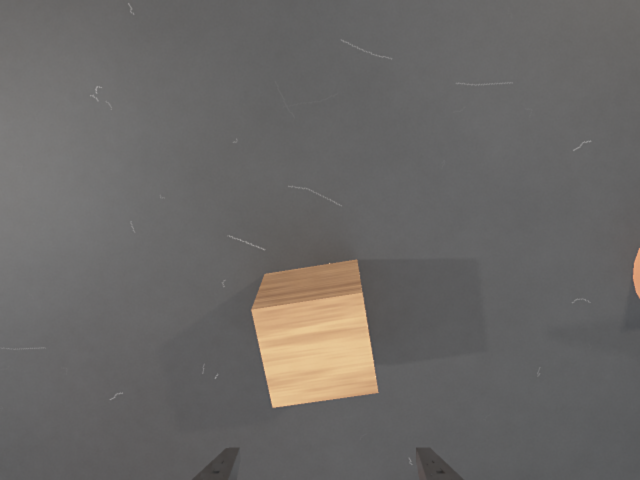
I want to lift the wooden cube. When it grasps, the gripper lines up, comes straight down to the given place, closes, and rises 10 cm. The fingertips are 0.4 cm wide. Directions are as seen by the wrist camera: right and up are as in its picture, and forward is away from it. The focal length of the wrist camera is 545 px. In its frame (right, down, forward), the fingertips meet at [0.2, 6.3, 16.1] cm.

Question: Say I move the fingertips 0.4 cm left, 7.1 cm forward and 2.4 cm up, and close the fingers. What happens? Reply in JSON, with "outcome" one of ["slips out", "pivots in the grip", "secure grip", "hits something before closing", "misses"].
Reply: {"outcome": "secure grip"}
